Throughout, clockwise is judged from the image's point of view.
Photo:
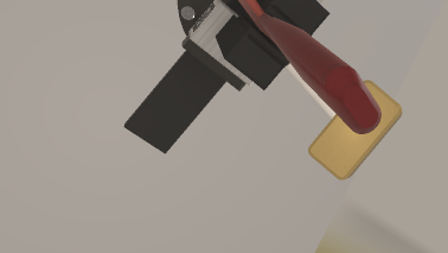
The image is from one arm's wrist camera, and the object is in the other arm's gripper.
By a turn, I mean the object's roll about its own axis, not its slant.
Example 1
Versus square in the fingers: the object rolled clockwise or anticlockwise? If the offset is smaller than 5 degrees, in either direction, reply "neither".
clockwise
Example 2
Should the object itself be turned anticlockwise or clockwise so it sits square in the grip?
anticlockwise
